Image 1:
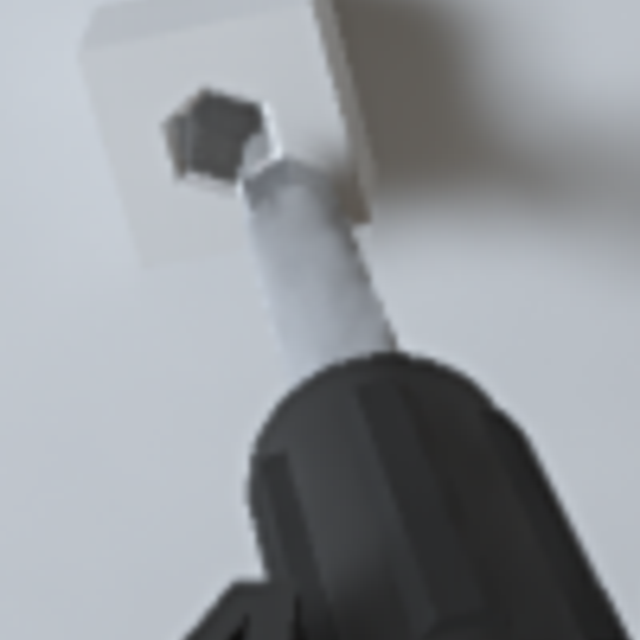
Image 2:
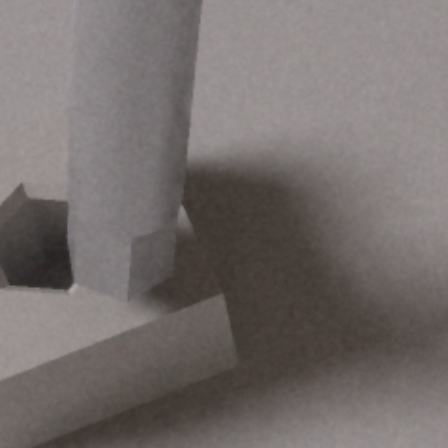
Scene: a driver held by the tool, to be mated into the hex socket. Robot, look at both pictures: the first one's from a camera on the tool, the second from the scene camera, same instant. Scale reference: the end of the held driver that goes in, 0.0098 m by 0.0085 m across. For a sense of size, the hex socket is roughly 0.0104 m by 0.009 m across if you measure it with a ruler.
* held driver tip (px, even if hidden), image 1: (284, 199)
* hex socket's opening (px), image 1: (222, 142)
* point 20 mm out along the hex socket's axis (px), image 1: (201, 229)
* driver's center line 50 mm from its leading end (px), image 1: (360, 415)
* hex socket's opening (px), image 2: (45, 237)
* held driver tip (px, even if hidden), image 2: (119, 260)
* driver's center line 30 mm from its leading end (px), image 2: (135, 35)
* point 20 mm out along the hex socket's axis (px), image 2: (5, 113)
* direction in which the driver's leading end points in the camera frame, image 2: [-0.15, 0.56, 0.81]
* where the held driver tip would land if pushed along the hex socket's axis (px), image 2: (123, 273)
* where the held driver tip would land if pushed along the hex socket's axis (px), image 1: (286, 189)
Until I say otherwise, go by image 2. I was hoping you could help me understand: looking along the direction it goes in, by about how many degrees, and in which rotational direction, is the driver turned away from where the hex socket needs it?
12.9° clockwise
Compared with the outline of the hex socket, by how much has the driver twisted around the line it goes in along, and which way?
Clockwise, 12.9°.
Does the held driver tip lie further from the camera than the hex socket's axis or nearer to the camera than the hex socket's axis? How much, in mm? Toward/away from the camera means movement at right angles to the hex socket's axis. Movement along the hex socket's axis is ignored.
nearer, 5.8 mm
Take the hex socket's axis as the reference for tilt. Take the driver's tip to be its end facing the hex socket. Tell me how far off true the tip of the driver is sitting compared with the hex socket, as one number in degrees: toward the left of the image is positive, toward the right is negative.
11.6°
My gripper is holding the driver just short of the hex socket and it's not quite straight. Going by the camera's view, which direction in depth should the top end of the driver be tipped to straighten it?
Toward the camera
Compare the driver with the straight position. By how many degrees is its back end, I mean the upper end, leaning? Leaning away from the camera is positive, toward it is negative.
+2.9°
